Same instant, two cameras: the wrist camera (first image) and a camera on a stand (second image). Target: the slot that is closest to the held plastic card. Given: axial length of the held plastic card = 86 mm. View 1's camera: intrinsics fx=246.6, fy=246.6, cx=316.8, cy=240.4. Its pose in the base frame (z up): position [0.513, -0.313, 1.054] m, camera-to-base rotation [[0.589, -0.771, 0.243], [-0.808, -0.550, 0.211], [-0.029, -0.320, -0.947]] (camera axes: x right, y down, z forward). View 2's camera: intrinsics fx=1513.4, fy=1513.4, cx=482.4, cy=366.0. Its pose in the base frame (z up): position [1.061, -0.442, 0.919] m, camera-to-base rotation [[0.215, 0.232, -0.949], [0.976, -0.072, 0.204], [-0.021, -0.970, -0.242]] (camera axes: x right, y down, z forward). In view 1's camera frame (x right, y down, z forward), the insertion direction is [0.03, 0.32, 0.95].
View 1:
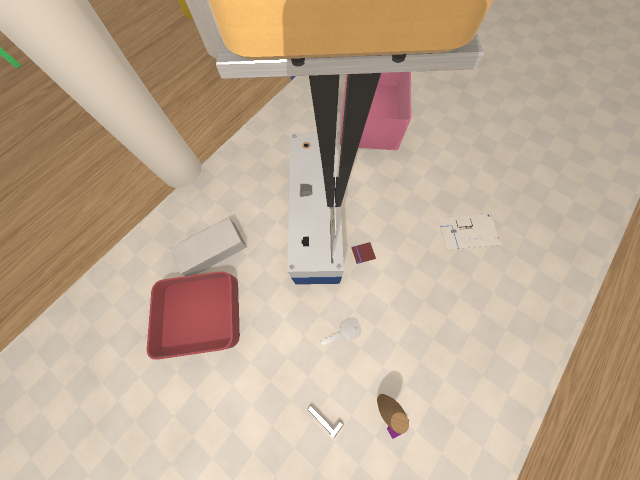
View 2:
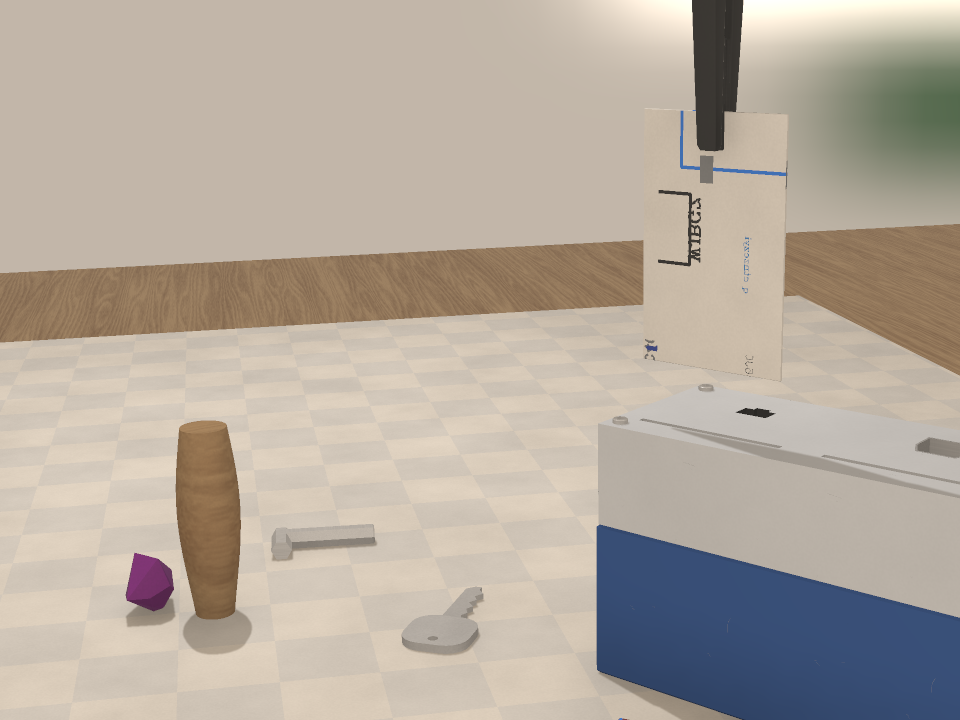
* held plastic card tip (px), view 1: (331, 234)
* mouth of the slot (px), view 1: (331, 240)
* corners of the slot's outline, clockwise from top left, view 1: (329, 219), (331, 219), (333, 263), (331, 263)
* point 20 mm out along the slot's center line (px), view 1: (331, 235)
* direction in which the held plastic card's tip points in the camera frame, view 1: [0.03, 0.32, 0.95]
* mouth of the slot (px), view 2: (708, 432)
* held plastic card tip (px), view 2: (710, 369)
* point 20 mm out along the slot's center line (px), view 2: (709, 375)
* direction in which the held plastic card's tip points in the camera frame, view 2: [0.02, 0.97, 0.24]
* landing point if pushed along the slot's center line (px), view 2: (709, 432)
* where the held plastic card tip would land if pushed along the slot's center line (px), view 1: (331, 241)
